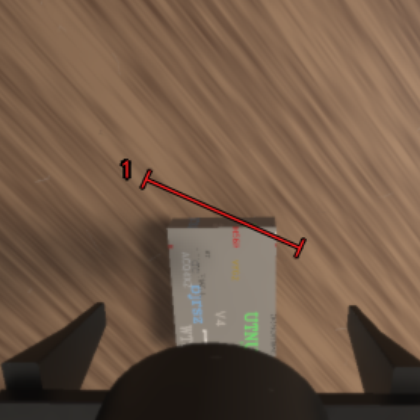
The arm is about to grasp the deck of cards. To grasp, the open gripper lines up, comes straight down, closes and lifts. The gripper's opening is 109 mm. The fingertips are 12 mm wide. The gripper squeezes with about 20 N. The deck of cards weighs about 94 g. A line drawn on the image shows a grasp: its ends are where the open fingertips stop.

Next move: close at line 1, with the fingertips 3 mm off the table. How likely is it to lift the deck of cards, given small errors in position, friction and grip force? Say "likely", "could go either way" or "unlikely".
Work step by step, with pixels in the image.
Open fingertips: (146, 179) and (299, 248)
Way in: clear.
The fingers overlap it by 16 mm from their tips.
They meet a corner or a slope.
That's too steep for friction to hold.
Answer: unlikely
